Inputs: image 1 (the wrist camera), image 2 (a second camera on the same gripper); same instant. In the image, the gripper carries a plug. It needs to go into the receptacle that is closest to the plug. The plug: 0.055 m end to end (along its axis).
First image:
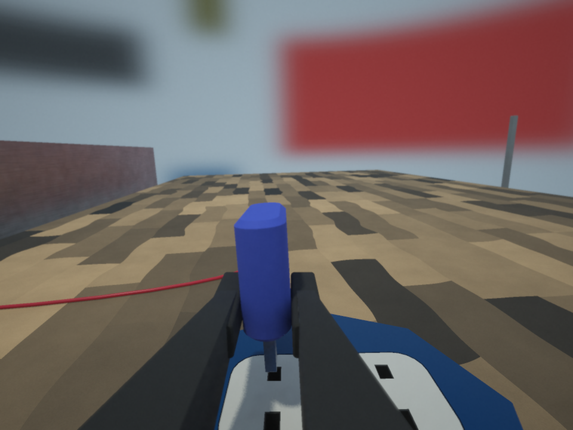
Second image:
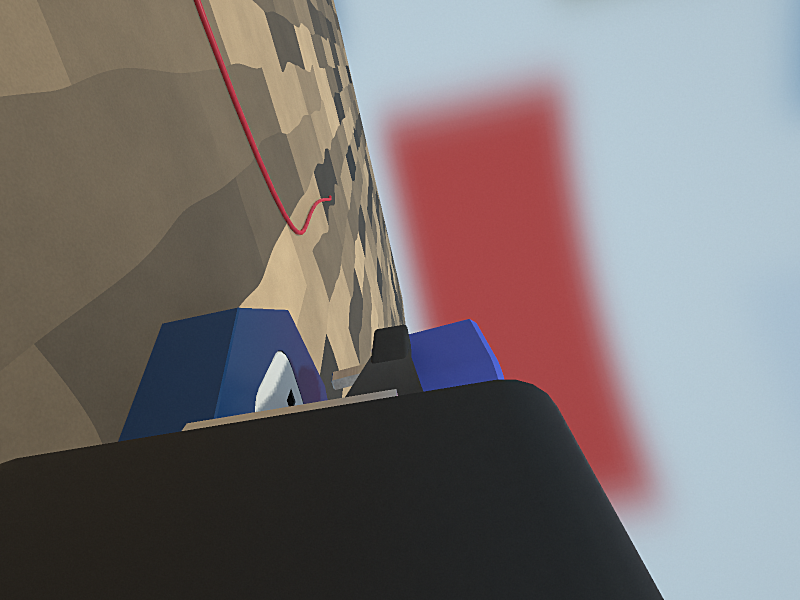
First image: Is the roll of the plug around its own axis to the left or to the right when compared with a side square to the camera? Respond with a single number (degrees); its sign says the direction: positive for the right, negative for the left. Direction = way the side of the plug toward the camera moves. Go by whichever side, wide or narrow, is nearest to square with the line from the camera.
-5
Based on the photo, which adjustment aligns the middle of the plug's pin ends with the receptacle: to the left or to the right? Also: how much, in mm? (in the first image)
0.5 mm left
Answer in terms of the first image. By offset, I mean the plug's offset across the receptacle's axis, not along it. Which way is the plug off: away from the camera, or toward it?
away
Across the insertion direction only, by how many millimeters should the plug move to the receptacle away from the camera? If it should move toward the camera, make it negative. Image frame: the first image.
-8.1 mm
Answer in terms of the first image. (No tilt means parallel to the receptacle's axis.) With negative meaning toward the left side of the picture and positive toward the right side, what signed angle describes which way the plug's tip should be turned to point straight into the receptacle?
-2°
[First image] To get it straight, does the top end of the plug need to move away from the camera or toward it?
Toward
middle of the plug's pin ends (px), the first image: (272, 347)
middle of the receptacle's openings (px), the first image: (273, 395)
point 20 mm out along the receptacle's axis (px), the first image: (271, 348)
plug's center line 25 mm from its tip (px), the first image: (268, 288)
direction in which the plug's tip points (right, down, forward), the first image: [0.06, 0.98, 0.17]
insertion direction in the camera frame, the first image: [0.02, 0.98, 0.21]
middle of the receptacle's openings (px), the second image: (284, 419)
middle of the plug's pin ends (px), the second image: (330, 397)
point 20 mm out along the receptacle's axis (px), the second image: (344, 407)
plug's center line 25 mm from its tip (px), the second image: (402, 378)
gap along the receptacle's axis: 14.4 mm
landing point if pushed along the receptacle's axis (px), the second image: (289, 405)
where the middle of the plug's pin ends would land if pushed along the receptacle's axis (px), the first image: (274, 379)
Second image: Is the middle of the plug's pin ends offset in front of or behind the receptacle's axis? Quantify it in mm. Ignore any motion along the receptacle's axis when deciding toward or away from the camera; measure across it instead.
7.0 mm behind
